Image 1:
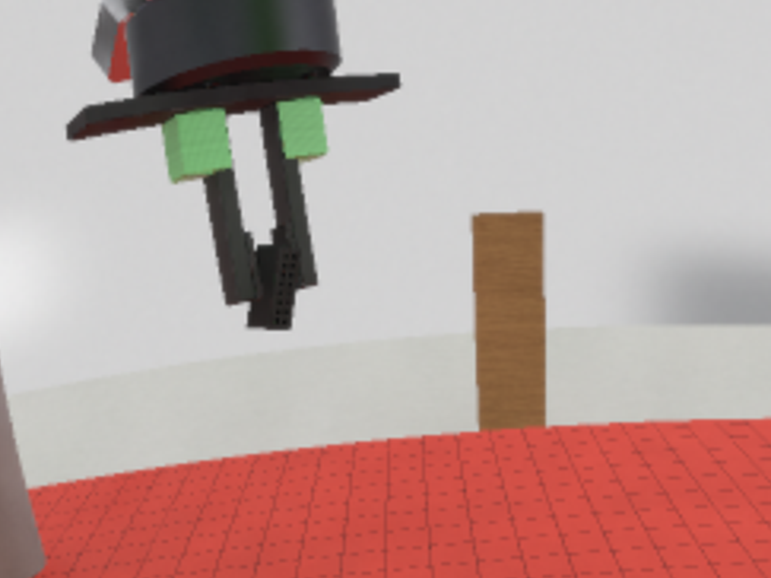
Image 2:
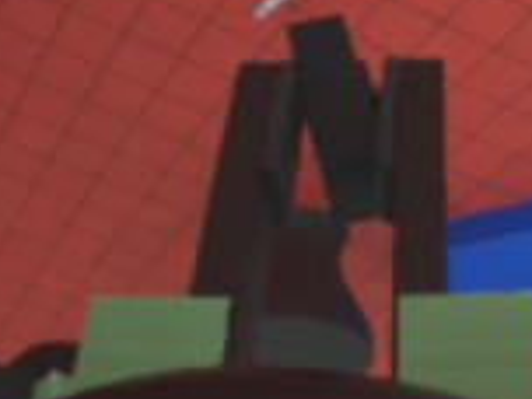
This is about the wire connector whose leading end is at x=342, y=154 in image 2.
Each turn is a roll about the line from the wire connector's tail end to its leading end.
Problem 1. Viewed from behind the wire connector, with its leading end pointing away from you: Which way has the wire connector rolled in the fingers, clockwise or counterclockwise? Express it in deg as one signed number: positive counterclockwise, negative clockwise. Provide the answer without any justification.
+15.6
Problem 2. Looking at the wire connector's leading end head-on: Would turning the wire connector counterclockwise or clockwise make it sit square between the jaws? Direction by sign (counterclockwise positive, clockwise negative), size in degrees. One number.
+15.6
